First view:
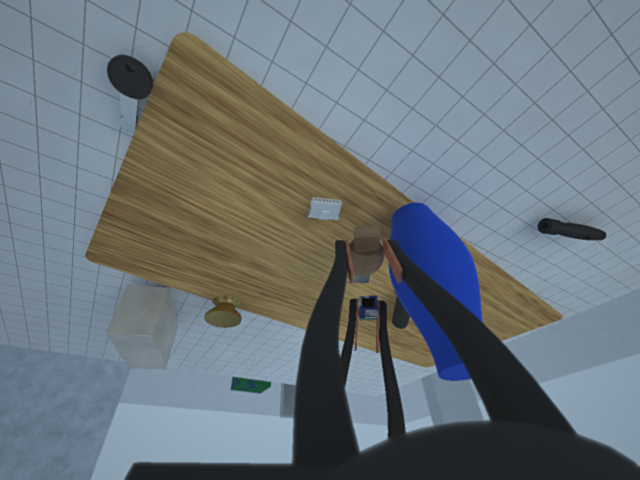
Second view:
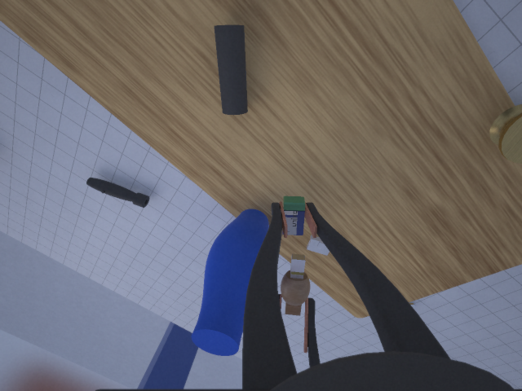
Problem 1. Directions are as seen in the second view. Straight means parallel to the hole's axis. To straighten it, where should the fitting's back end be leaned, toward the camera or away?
It should be leaned away from the camera.
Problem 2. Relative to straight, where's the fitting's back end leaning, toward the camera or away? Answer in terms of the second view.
It's leaning toward the camera.
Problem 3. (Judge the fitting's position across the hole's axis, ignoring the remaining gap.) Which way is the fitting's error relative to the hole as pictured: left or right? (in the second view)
Right
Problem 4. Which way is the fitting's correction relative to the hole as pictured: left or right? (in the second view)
Left
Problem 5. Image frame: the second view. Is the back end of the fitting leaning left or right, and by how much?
Left, 1.9°
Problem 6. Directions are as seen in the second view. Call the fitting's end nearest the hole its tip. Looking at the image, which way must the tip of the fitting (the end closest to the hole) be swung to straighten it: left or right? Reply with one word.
left
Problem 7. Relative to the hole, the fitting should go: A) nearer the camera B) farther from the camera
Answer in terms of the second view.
A
